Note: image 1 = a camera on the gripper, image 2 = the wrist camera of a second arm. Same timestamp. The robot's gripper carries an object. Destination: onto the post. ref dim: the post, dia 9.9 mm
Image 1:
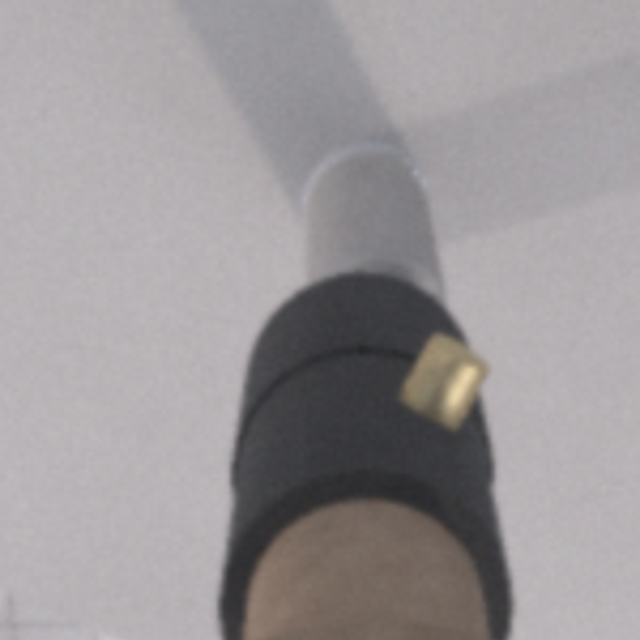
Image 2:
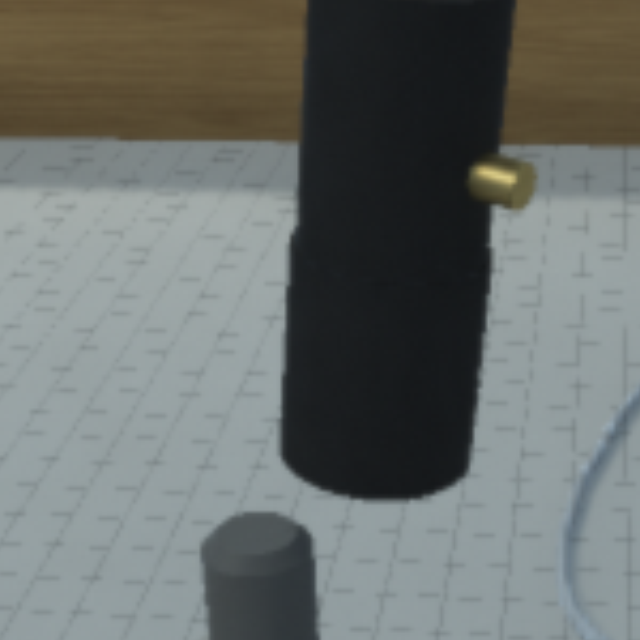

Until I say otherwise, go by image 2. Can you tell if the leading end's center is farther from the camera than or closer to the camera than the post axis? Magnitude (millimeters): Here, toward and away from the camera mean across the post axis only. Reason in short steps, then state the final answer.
Image 2: leading end at (374, 455), post at (256, 532)
Image 1: leading end at (360, 389), post at (395, 484)
Let g be the gap along the axis, d the offset away from image 2's camera, and s the offset to the right in image 2
s ≈ 10.6 mm
In image 2 it looks 5.7 mm out along the axis: 0.85 g + 0.52 d - 0.02 s = 5.7
In image 1 it looks -1.7 mm across the axis (right is positive): -1.0 d - 0.05 s = -1.7
Solving: g = 6.2 mm, d = 1.2 mm
=> farther, 1.2 mm
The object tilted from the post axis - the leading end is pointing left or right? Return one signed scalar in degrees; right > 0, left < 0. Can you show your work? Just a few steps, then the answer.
Leading end at (374, 455)
30 mm back along its center line: (402, 112)
If it were straight, that would be at (362, 113)
The difference has a component of 39.7 px right
At about 12.99 px/mm, that's 39.7 / 12.99 = 3.1 mm
Its rear end leans asin(3.1 / 30) = 6° that way, so its leading end points left
=> -6
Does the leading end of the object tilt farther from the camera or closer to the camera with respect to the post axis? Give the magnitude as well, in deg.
0 deg
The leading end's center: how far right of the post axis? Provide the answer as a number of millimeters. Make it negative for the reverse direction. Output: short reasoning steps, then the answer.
Leading end at (374, 455), post at (256, 532)
Gap along the axis ≈ 6.3 mm
Pushed straight on, it lands at (377, 518)
Its miss has a component of 121.5 px right
Scale that way ≈ 11.5 px/mm
Offset = 121.5 / 11.5 = 10.6 mm
=> 10.6
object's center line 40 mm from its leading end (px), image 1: (365, 611)
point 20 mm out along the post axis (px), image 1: (408, 609)
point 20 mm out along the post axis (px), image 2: (239, 321)
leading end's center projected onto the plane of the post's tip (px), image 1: (357, 356)
